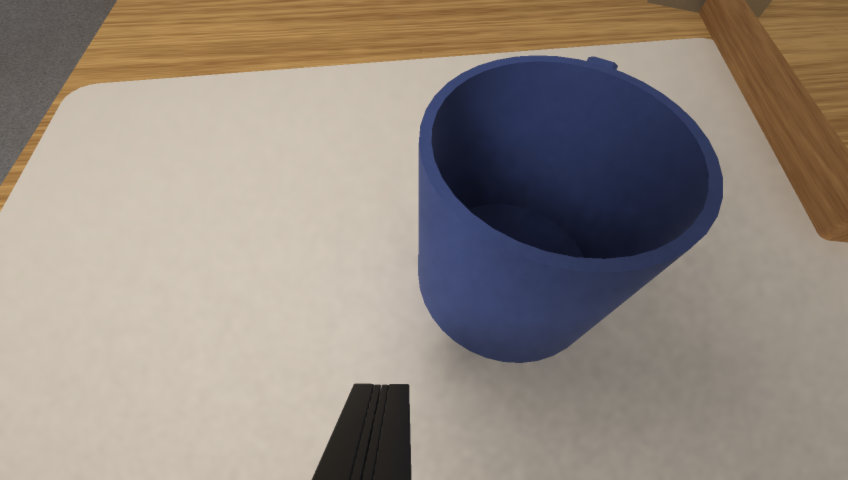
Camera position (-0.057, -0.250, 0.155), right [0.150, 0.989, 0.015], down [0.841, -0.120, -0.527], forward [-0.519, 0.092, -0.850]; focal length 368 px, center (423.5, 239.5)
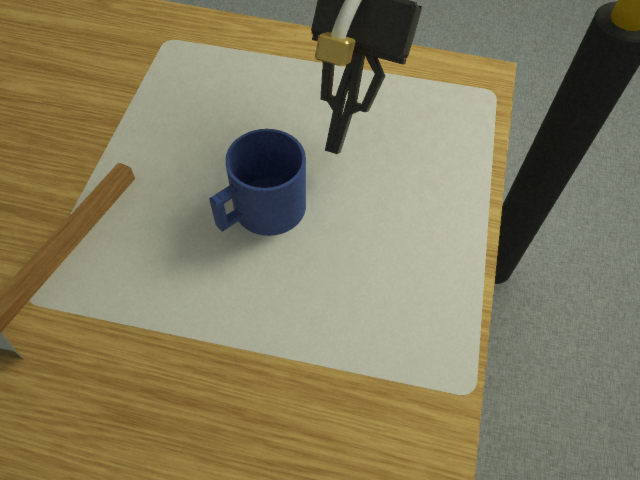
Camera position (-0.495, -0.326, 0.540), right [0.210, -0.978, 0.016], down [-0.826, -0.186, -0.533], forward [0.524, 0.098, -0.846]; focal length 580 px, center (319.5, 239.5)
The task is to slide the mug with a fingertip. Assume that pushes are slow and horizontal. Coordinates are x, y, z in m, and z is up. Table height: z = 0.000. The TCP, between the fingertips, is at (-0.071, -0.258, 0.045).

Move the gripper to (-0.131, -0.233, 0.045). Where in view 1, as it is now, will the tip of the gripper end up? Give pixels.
(435, 222)

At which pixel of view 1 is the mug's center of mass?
(528, 222)

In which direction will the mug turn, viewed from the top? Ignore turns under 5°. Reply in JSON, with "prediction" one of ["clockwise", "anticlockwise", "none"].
{"prediction": "clockwise"}

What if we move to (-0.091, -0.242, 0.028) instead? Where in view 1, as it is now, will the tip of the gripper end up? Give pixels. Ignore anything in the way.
(426, 348)

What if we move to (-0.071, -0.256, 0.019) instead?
(395, 422)

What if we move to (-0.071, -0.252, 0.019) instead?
(407, 420)
